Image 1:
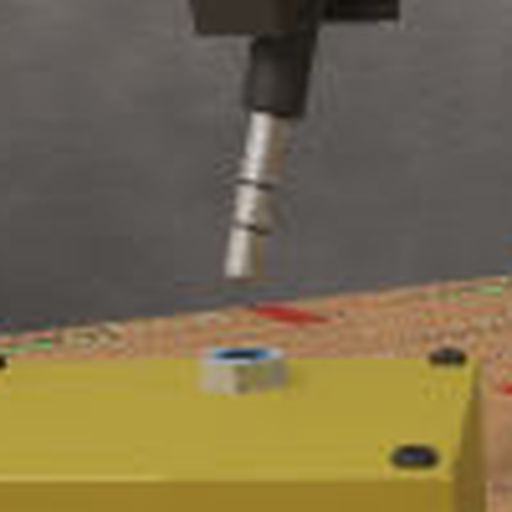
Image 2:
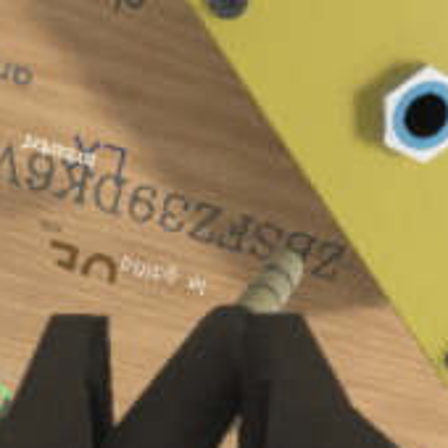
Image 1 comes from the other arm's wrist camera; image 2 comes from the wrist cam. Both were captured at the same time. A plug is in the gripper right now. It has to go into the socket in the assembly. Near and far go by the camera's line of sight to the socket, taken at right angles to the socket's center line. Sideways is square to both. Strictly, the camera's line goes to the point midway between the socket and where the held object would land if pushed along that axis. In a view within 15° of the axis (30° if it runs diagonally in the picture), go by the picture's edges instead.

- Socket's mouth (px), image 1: [242, 354]
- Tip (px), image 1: [240, 282]
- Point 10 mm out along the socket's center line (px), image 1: [237, 293]
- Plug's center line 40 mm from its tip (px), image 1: [281, 55]
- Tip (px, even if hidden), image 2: [286, 265]
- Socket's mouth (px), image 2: [426, 116]
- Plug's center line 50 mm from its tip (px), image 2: [185, 412]
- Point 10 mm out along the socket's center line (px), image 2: [441, 132]
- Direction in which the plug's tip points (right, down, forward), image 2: [0.35, -0.51, 0.79]
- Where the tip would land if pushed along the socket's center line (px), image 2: [283, 250]
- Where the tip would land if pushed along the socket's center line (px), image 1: [243, 320]
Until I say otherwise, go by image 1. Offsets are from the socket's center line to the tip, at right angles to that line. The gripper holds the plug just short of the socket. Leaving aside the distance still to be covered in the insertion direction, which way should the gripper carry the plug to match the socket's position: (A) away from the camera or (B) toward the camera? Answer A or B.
B
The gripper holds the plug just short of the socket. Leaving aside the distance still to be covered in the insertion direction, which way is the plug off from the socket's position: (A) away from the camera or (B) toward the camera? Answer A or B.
A
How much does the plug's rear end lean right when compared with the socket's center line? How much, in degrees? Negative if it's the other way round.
14
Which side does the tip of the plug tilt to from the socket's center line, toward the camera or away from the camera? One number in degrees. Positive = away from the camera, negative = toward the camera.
-11
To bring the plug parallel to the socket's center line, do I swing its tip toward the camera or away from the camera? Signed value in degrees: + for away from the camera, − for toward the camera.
11
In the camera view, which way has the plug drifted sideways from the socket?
To the right
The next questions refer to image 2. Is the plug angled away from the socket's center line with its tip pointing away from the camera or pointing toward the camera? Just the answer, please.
Away
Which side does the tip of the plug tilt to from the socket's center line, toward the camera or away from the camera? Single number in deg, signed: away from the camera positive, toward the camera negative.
10
